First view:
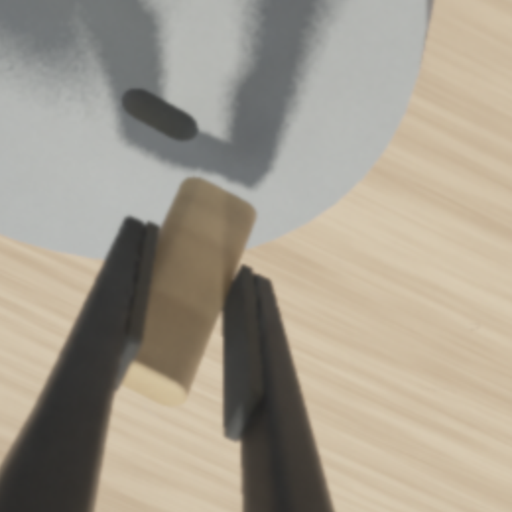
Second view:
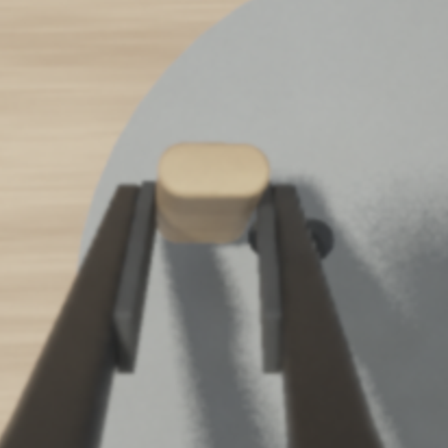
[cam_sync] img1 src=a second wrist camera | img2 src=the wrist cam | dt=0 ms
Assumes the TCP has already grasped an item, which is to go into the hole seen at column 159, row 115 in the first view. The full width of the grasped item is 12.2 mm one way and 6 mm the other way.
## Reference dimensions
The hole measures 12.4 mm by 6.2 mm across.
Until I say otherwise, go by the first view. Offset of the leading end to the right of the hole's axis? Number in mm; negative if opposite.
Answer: 12.7
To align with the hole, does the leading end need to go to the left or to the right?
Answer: Left
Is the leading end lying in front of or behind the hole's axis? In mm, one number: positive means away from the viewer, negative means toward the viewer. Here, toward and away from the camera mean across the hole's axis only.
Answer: 2.3
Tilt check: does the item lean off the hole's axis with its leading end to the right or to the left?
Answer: Right
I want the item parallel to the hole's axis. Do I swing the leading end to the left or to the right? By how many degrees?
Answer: Left, 2 degrees
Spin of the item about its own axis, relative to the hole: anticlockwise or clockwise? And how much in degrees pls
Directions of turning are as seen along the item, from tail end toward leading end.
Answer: Anticlockwise, 3 degrees
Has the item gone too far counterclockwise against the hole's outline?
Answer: Yes
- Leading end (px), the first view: (219, 200)
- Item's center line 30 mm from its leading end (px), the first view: (150, 360)
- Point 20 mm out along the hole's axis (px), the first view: (118, 208)
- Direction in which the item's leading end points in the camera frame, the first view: [0.29, -0.71, 0.64]
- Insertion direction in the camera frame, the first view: [0.25, -0.72, 0.65]
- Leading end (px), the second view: (200, 221)
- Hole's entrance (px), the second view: (291, 238)
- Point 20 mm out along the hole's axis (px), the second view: (303, 217)
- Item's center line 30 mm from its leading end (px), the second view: (212, 175)
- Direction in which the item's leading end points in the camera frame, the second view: [-0.07, 0.19, 0.98]
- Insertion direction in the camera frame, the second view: [-0.03, 0.17, 0.98]
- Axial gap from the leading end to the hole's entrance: 9.3 mm
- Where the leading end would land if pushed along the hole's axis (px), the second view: (200, 231)
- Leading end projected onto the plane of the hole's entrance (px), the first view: (234, 158)
